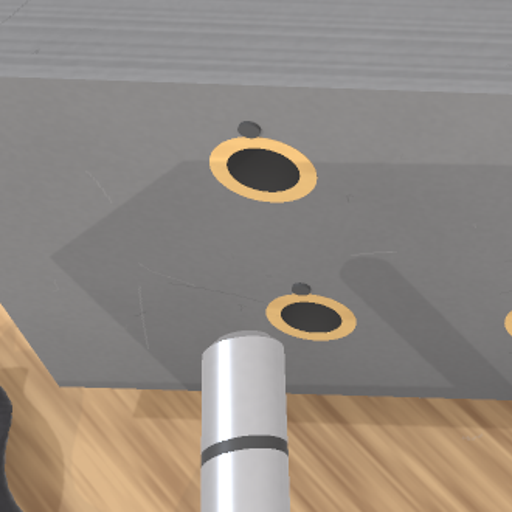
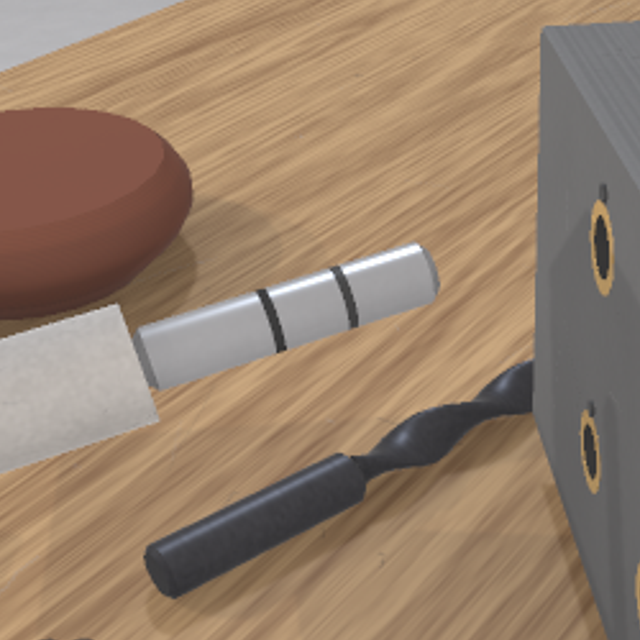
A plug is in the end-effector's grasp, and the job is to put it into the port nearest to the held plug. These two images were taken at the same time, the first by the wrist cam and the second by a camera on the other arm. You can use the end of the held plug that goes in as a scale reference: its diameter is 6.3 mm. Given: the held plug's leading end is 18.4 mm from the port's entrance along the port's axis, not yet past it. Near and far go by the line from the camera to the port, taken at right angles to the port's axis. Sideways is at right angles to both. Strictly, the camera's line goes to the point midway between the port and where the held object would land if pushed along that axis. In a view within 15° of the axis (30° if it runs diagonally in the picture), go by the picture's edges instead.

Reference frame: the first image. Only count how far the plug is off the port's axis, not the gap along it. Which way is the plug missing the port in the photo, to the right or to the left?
It's missing it to the right.
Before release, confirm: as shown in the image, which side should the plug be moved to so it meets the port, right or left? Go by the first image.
Left
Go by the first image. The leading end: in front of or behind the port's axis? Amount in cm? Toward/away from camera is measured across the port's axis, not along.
In front, 0.18 cm
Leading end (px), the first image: x=243, y=342
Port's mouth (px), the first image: x=263, y=170
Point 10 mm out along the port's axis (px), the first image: x=235, y=260
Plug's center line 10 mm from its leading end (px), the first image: x=245, y=464
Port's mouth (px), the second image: x=602, y=248
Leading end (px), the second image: x=431, y=269
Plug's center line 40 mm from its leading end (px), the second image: x=33, y=396
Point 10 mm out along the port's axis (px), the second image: x=508, y=255
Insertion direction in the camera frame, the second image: [0.99, -0.10, 0.13]
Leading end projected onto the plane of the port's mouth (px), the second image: x=609, y=255
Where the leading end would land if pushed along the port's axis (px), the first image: x=294, y=166
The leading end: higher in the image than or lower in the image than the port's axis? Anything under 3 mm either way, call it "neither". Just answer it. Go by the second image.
neither
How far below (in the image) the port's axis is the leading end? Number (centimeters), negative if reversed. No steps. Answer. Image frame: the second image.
0.08
